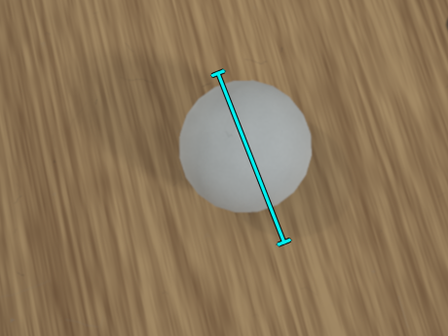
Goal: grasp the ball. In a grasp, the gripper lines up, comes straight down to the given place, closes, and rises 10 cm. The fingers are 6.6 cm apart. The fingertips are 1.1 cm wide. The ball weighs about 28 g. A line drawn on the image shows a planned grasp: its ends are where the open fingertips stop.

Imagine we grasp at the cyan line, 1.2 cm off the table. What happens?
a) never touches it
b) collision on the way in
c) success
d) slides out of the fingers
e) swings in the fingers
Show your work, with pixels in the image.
Open fingertips: (218, 73) and (284, 242)
Way in: clear.
The fingers overlap it by 3.2 cm from their tips.
Width at the pads: 4.4 cm
Once gripped, the pads press on it head-on.
Weight: about 28 g
Center of mass: (245, 146), 0.1 cm horizontally from the middle of where it's gripped
The pads can hold that.
Answer: c
